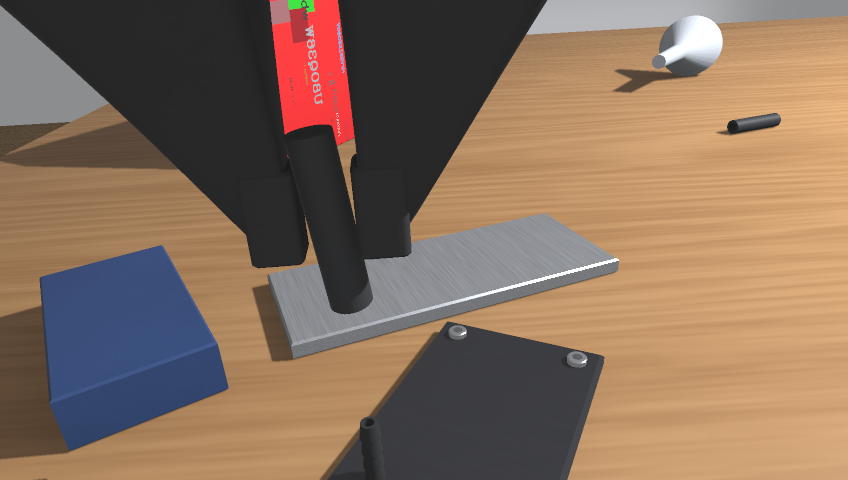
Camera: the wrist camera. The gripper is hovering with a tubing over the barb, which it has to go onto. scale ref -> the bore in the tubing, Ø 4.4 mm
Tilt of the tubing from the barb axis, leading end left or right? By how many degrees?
6.5° right
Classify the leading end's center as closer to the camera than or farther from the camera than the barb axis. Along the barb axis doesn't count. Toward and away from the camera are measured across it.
farther
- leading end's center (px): (352, 302)
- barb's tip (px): (368, 422)
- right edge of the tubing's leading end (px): (373, 297)
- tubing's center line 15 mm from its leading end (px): (331, 222)
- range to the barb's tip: 11.1 cm
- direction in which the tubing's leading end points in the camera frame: [0.16, 0.88, 0.44]
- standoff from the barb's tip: 23.1 mm
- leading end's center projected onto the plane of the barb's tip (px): (365, 408)
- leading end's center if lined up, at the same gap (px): (355, 314)
